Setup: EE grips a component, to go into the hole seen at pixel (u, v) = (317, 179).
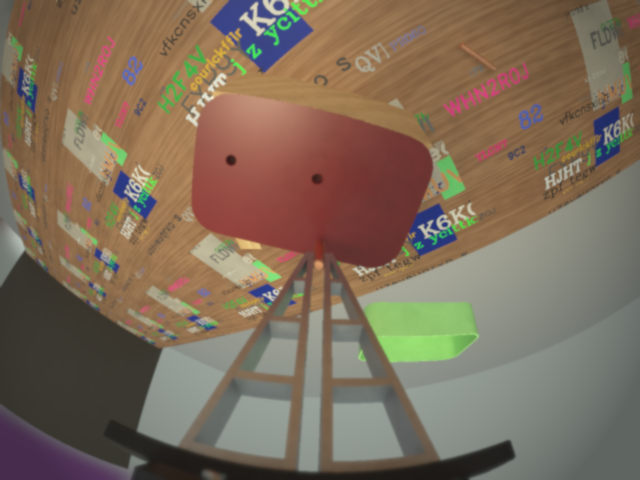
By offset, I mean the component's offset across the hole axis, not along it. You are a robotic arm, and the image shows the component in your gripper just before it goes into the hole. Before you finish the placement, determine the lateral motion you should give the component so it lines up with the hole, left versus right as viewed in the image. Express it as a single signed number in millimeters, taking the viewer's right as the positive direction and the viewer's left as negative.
-4 mm

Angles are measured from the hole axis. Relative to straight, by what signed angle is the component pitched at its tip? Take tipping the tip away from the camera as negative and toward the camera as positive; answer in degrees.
-12°

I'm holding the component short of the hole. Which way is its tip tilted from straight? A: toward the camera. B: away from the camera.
B

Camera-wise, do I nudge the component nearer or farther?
nearer

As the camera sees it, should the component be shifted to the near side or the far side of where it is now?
the near side
